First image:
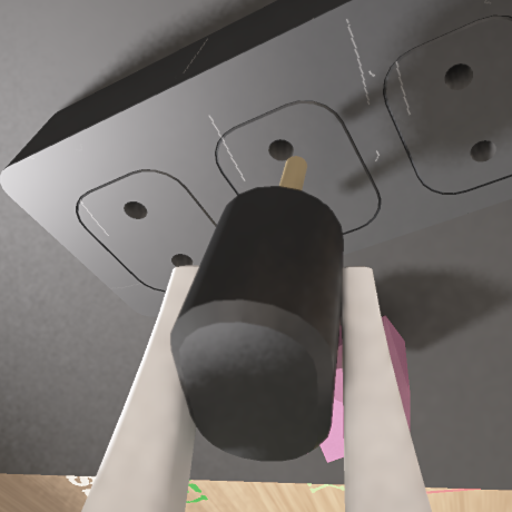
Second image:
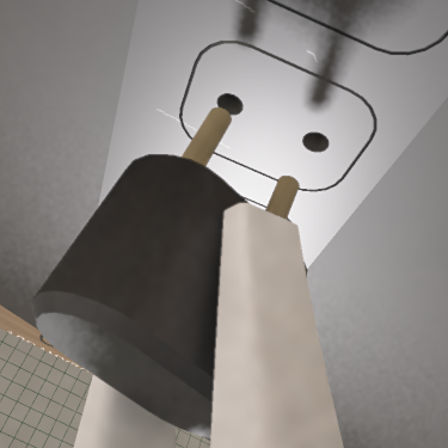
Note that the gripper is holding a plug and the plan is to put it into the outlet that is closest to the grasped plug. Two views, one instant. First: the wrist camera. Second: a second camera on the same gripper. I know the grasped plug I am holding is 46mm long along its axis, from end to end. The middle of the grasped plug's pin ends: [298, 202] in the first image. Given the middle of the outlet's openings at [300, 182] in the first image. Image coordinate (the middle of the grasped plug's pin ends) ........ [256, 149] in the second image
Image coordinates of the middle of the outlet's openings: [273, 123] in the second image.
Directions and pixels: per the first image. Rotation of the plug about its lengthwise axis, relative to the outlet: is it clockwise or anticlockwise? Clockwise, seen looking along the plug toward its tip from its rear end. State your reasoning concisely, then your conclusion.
Across its tip, its midline runs from [288, 201] to [308, 203]
Matched to the outlet, that would run from [289, 205] to [307, 199]
So it's rolled about 25° clockwise
Answer: Clockwise
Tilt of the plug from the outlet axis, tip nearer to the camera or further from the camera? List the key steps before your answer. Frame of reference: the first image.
If it were straight, the plug would be seen about 38° from end-on
It's seen about 37° from end-on
Its rear end leans 38 - 37 = 1° nearer to the camera, so its tip points further from the camera
Answer: Further
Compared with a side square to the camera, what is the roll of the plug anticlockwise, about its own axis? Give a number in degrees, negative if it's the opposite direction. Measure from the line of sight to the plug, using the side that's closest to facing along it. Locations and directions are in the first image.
+12
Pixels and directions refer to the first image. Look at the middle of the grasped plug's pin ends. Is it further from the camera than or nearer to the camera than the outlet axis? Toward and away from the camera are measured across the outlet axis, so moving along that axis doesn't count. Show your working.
The first image: tip at [298, 202], outlet at [300, 182]
The second image: tip at [256, 149], outlet at [273, 123]
Let g be the gap along the axis, d the offset away from the first image's camera, and s the offset to the right in the first image
s ≈ -0.3 mm
In the first image it looks 4.3 mm out along the axis: 0.59 g + 0.81 d = 4.3
In the second image it looks -1.3 mm across the axis (right is positive): 0.81 d + 0.59 s = -1.3
Solving: g = 9.2 mm, d = -1.4 mm
Answer: Nearer
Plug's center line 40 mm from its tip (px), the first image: [261, 361]
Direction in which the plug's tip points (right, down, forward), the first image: [0.09, -0.58, 0.81]
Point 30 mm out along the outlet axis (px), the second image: [232, 238]
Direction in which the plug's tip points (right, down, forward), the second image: [0.33, -0.68, 0.66]
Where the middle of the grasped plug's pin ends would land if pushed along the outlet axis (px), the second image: [267, 119]
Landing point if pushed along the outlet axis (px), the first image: [300, 177]
